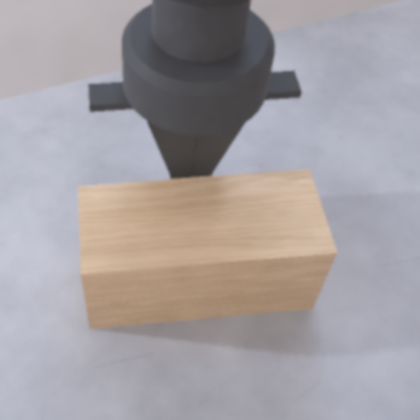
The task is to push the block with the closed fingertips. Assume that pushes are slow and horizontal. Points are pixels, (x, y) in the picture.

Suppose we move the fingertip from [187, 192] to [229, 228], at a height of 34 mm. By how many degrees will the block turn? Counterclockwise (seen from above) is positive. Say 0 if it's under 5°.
-17
